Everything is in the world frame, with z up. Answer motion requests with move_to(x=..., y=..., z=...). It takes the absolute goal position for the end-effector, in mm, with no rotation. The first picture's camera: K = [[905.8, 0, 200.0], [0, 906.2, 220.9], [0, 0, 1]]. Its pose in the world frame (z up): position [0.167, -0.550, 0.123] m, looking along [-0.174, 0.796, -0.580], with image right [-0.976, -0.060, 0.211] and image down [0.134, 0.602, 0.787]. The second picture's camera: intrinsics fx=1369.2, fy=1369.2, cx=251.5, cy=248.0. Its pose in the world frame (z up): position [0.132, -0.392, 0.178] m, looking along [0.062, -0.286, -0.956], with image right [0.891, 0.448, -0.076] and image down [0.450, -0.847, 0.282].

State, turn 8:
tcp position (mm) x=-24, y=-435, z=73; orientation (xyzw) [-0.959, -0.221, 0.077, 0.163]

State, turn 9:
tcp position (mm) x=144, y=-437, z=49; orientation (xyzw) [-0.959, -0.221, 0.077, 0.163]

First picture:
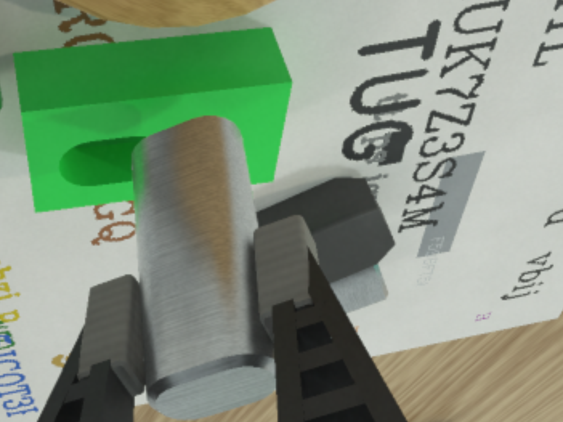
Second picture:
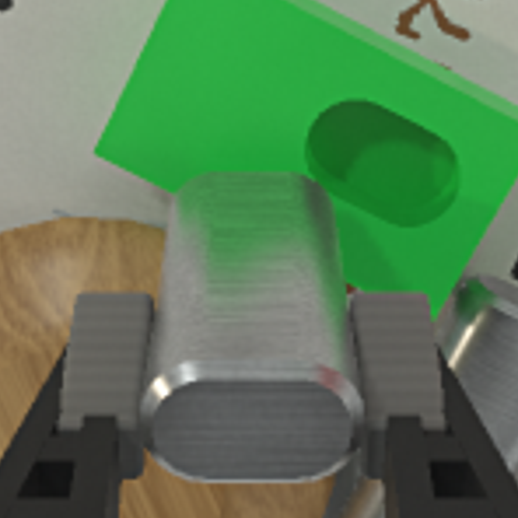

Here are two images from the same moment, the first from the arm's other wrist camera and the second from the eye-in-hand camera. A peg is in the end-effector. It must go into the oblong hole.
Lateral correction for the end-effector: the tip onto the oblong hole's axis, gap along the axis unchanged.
move_to(x=156, y=-426, z=49)
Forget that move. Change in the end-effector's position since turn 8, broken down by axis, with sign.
x=168, y=-2, z=-24
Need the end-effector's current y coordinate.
-437 mm
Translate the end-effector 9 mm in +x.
move_to(x=153, y=-437, z=49)
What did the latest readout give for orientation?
[-0.959, -0.221, 0.077, 0.163]
